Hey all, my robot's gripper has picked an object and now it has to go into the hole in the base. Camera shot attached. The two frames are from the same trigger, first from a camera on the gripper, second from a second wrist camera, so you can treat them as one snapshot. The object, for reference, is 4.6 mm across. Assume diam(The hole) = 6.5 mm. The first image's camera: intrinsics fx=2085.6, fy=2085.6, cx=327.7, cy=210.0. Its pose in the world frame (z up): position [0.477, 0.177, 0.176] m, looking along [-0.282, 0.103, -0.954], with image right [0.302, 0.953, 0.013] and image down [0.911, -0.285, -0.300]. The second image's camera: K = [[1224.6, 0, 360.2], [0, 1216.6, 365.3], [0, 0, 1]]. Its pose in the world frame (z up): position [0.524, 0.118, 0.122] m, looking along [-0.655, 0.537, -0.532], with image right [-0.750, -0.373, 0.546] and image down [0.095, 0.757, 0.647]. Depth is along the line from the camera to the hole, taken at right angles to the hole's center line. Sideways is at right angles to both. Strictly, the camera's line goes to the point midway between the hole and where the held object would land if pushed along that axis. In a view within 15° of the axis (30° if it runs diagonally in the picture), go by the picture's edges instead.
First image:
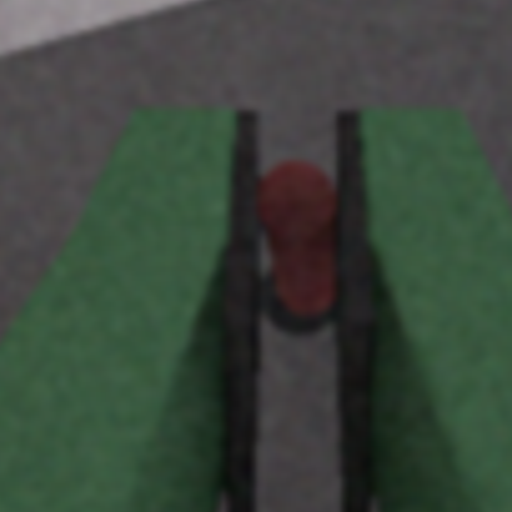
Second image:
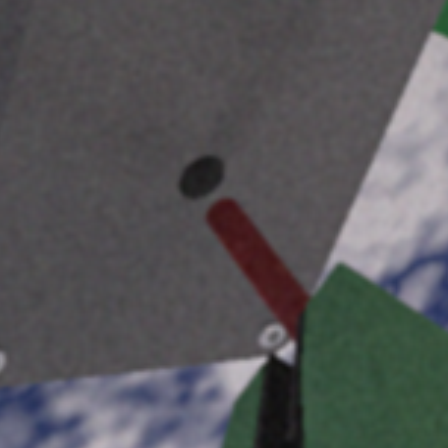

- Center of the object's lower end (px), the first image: (307, 284)
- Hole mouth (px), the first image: (300, 295)
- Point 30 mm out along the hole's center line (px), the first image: (300, 177)
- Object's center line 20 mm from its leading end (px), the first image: (302, 249)
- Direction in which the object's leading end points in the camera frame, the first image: [0.01, 0.16, 0.99]
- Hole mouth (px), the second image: (203, 178)
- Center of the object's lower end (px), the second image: (222, 213)
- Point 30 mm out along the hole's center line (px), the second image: (329, 327)
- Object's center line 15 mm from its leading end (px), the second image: (274, 282)
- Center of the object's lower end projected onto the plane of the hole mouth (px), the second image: (193, 179)
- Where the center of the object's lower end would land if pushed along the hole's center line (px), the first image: (307, 309)

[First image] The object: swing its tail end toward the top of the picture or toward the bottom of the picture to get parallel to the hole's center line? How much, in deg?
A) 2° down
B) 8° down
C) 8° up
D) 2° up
C

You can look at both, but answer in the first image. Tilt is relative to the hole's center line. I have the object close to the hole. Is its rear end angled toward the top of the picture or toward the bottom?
Bottom

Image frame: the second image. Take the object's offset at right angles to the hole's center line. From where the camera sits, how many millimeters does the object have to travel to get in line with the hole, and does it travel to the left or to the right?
1.0 mm, to the right

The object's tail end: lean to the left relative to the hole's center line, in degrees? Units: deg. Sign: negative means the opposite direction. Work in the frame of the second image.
2
